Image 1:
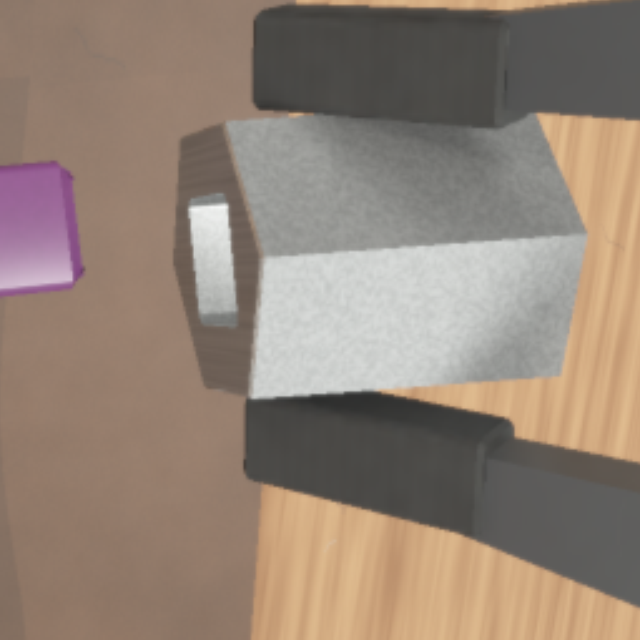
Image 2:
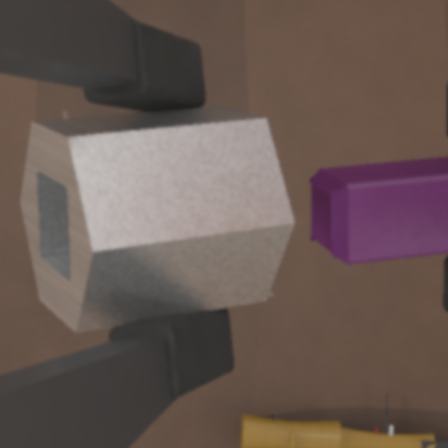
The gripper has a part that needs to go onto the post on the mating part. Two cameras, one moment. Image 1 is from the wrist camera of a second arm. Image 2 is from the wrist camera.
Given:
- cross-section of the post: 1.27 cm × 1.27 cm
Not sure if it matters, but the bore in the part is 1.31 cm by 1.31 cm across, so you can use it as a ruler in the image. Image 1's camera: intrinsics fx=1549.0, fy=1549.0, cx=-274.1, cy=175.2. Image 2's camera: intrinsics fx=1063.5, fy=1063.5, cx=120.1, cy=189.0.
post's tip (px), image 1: (59, 226)
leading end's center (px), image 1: (212, 260)
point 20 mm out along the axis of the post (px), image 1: (238, 208)
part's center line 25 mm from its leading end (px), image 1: (462, 242)
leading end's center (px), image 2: (241, 200)
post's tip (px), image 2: (320, 216)
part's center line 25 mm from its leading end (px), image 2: (83, 220)
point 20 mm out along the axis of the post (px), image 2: (195, 229)
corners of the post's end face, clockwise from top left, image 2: (308, 176), (333, 191), (333, 258), (309, 240)
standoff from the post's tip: 14 mm
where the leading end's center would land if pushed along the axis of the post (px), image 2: (331, 191)
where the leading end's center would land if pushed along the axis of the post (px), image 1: (83, 274)
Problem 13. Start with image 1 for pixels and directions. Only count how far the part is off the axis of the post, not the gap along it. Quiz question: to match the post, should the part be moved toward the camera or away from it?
Away from it
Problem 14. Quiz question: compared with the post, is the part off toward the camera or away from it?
Toward it
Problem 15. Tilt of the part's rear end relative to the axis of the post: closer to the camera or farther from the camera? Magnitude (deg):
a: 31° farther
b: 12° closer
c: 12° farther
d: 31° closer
b
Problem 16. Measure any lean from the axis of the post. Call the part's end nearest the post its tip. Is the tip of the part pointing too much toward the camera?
No
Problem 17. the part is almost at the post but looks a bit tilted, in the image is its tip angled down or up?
its tip is angled up.
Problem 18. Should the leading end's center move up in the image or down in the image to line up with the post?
up
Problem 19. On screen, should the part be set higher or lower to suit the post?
higher
